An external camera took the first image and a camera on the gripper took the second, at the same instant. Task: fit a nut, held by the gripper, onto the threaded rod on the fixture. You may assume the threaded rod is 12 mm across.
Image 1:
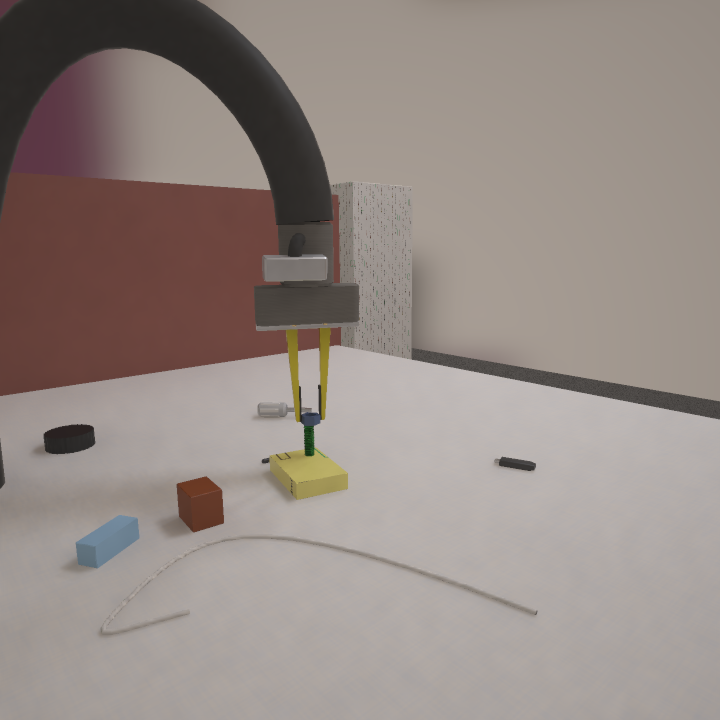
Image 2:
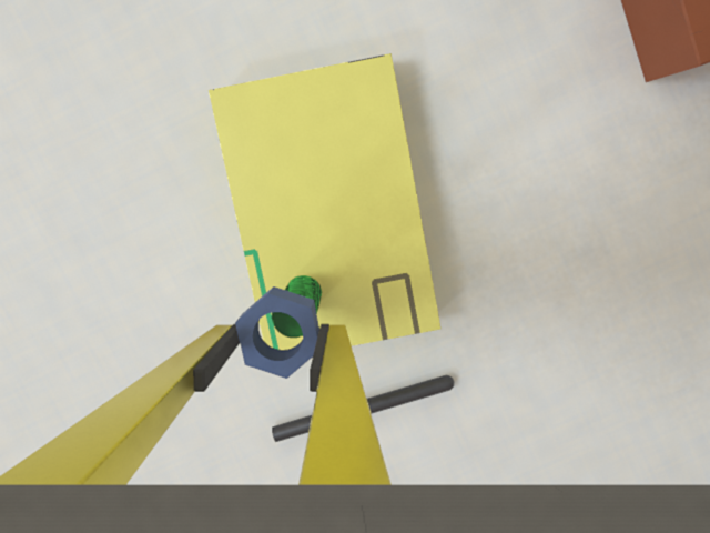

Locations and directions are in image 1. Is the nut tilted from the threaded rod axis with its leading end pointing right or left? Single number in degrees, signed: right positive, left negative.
0

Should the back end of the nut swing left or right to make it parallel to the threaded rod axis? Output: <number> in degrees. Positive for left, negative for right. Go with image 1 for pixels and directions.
0

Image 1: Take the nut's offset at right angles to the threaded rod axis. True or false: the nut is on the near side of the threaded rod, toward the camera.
False

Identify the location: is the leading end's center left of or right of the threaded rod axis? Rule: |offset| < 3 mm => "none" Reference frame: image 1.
none

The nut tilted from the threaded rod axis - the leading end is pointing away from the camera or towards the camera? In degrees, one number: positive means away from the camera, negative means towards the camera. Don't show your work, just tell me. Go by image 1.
0
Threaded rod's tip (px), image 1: (308, 425)
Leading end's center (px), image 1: (310, 423)
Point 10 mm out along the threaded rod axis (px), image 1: (308, 417)
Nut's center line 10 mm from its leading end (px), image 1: (310, 414)
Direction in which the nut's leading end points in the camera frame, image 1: [0.01, 0.98, 0.20]
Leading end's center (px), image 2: (282, 326)
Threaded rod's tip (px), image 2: (293, 317)
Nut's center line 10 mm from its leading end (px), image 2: (277, 336)
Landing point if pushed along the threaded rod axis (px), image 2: (283, 324)
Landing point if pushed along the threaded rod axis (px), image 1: (310, 425)

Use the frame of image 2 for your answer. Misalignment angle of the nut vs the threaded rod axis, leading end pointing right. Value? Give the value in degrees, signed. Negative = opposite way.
0
